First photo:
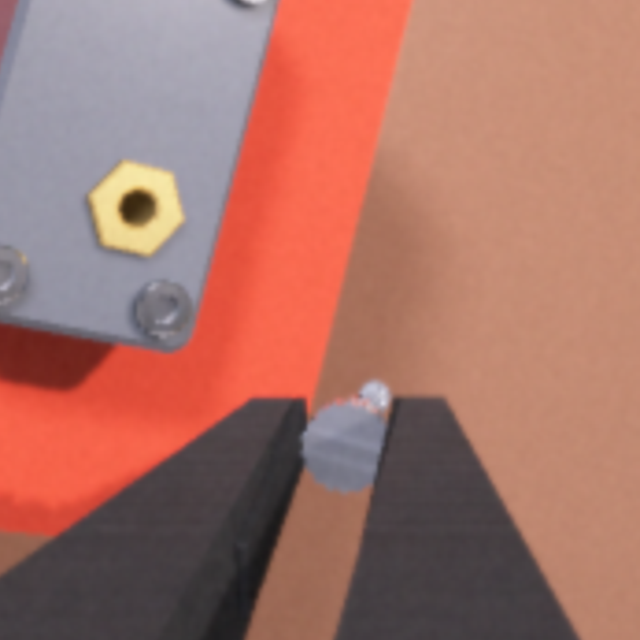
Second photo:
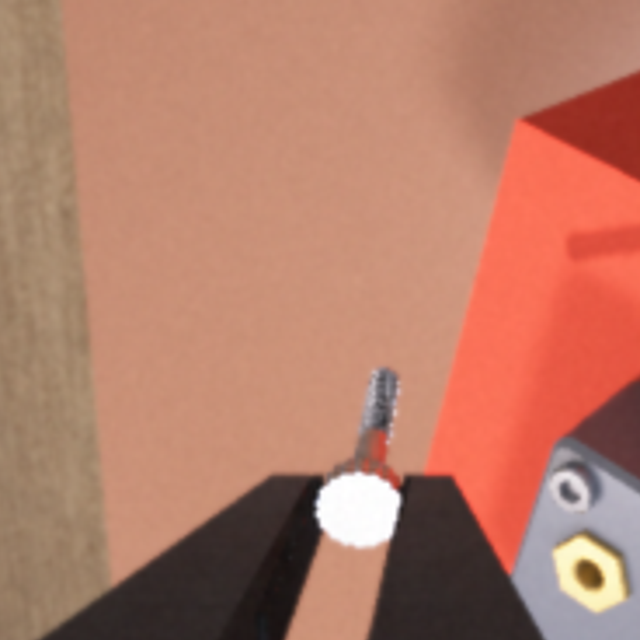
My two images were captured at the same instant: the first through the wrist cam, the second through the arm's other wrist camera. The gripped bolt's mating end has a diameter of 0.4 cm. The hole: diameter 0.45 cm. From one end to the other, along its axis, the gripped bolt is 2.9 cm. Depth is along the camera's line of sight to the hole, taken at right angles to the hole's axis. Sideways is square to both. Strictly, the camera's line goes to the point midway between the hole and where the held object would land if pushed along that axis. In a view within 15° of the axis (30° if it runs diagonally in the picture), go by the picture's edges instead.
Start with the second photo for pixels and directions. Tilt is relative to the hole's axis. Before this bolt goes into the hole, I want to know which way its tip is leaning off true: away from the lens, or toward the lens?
Away from the lens
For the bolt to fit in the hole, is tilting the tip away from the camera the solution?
No
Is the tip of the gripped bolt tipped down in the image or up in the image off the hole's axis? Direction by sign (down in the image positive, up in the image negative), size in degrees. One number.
-25.7
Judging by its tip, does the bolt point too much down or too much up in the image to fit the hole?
up
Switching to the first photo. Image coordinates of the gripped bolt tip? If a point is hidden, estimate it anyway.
(374, 396)
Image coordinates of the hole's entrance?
(138, 208)
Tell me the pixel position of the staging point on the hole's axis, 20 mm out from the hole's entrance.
(196, 221)
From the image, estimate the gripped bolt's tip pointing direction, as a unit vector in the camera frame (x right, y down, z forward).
[0.00, -0.01, 1.00]
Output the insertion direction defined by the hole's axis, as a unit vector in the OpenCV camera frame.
[-0.55, -0.04, 0.83]
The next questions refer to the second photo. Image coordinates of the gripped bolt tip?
(384, 379)
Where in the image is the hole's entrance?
(588, 574)
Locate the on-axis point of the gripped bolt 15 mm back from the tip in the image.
(373, 440)
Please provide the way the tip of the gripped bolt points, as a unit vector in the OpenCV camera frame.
[0.00, -0.41, 0.91]
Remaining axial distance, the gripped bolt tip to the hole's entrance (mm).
8 mm
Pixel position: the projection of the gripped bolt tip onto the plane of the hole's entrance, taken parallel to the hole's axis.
(419, 358)
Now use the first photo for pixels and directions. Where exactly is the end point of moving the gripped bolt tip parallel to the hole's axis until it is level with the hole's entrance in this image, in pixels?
(348, 385)
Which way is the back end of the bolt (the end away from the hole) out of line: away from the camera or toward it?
Toward it
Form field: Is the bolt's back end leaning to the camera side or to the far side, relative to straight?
The back end leans 32.2° to the camera side.
